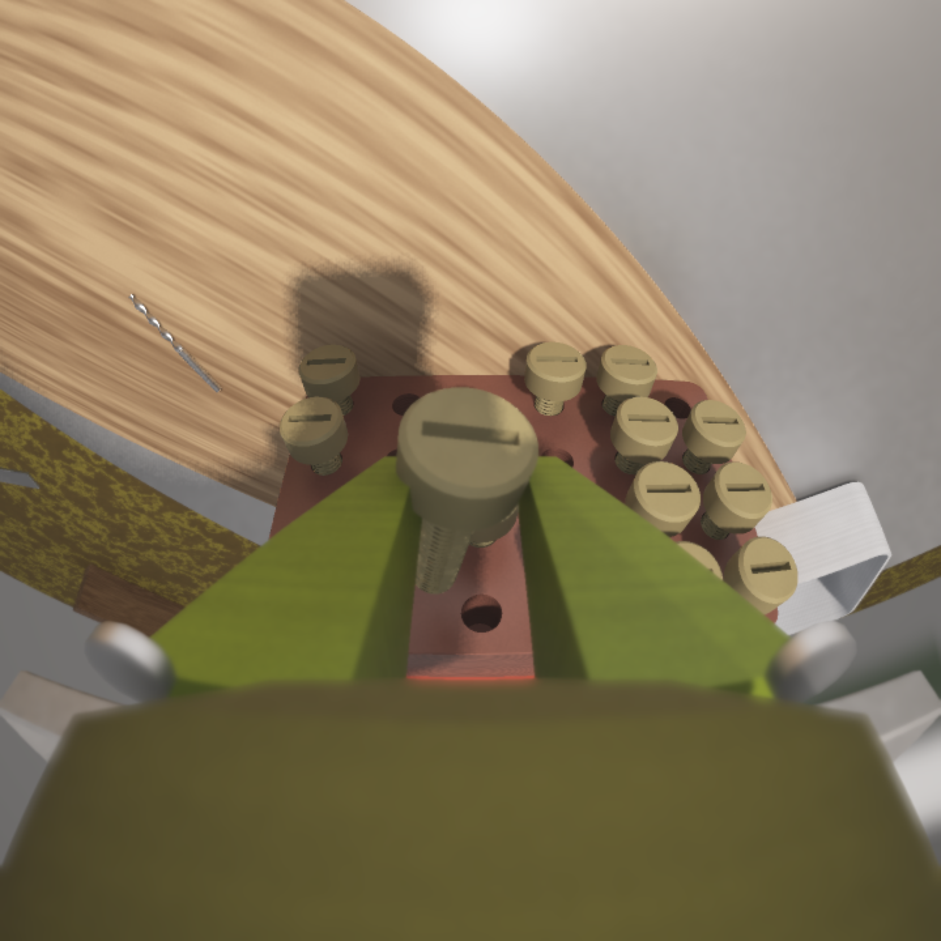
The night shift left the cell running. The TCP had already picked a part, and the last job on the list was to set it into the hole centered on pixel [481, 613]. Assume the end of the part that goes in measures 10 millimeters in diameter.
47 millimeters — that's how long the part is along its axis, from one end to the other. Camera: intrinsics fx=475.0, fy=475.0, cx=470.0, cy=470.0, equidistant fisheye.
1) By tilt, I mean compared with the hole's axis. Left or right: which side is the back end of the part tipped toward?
Right

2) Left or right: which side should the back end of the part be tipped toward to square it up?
Left

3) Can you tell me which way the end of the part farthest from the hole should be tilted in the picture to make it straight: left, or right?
Left

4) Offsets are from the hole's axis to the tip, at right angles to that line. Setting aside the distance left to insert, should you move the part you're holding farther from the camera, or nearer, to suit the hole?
Nearer

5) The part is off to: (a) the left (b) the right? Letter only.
a

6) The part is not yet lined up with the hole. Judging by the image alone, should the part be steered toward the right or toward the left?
Toward the right

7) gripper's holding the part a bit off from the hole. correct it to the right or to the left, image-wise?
to the right
